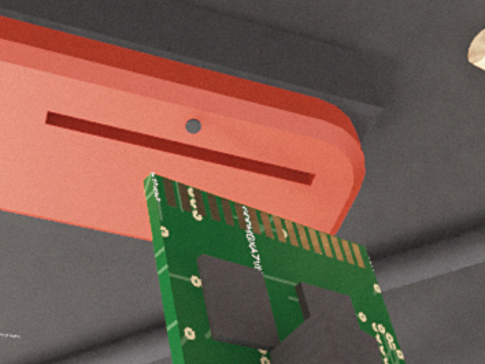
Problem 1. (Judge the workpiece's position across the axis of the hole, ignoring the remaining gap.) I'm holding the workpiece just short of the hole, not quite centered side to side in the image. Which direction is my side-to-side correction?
Leftward.

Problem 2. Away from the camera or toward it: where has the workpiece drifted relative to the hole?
Away from it

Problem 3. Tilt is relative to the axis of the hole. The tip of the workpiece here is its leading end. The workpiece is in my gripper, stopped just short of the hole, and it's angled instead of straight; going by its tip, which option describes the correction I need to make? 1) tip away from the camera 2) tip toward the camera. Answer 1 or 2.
1

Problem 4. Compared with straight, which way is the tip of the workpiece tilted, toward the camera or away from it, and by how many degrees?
Toward the camera, 16°

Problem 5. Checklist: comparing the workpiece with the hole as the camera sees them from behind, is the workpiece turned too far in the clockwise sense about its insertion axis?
Yes

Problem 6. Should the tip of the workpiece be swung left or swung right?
It should be swung right.

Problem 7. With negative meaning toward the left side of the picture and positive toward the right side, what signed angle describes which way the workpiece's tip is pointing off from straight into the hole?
-7°
